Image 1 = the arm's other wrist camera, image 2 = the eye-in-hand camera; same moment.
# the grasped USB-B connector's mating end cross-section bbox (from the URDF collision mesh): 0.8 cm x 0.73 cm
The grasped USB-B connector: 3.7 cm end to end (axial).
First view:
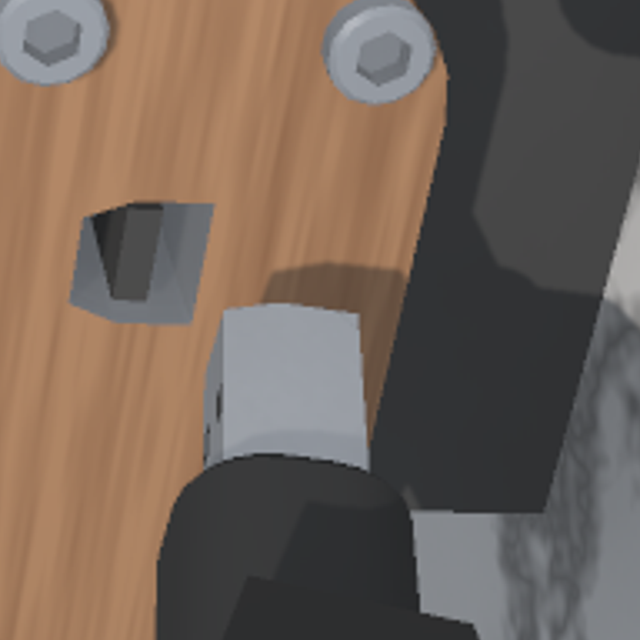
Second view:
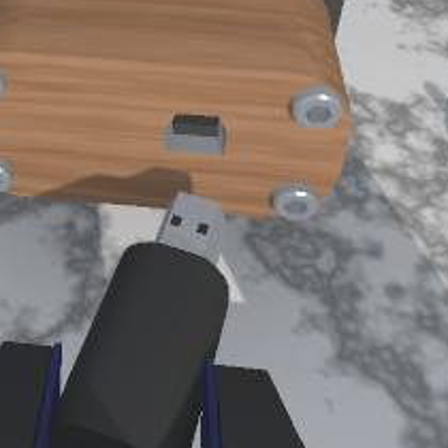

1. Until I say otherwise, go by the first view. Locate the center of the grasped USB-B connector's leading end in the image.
(277, 348)
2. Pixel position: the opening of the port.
(139, 263)
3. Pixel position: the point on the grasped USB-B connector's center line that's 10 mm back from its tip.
(281, 502)
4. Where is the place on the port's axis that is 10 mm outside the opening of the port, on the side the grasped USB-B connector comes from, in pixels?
(169, 367)
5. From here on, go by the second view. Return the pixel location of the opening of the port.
(195, 134)
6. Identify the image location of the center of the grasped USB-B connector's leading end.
(197, 216)
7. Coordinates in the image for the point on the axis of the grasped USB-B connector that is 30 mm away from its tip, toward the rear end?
(129, 411)
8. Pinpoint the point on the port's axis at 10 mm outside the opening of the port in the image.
(196, 192)
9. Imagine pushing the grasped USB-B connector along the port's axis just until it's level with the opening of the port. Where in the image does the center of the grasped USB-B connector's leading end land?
(196, 164)
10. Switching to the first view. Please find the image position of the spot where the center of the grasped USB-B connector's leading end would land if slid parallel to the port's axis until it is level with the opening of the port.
(243, 258)
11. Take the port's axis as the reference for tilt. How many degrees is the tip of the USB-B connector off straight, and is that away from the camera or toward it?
10°, toward the camera
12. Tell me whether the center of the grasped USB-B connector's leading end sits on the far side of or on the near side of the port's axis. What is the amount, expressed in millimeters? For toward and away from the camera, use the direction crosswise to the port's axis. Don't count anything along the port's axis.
Far side, 2.2 mm
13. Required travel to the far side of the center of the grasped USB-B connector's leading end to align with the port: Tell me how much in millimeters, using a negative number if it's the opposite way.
-2.2
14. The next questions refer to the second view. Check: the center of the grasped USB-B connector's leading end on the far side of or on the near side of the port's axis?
Far side
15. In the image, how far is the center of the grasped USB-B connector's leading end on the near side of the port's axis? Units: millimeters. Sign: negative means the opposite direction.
-6.4
